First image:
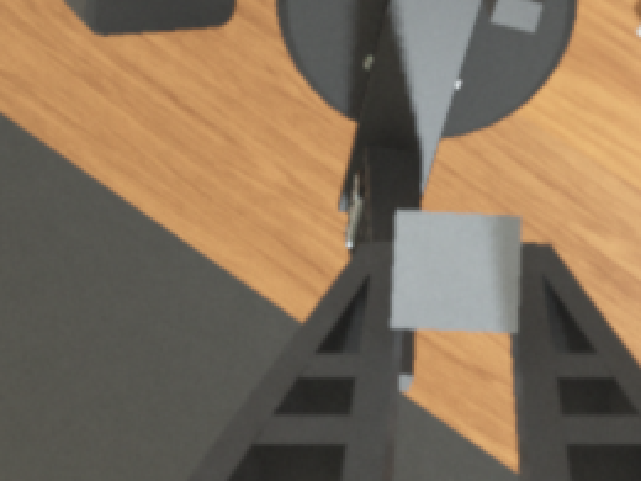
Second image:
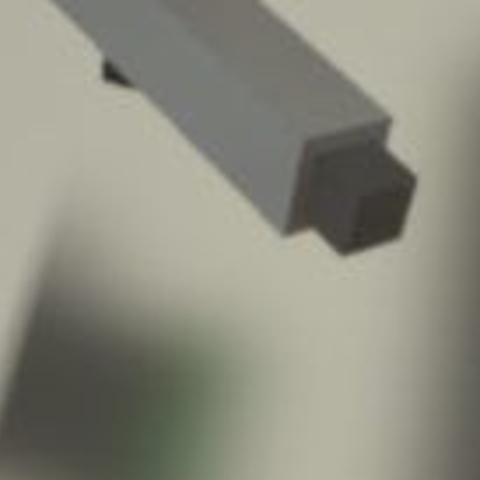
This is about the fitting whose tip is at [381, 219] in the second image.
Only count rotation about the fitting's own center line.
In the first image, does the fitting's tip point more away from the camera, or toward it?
Away
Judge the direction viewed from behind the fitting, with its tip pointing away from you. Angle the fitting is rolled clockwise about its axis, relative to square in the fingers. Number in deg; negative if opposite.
3
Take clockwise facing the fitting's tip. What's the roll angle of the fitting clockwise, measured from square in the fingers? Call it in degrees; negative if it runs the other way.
-3
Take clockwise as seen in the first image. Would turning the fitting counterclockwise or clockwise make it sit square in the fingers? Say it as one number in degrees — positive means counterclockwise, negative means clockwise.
3
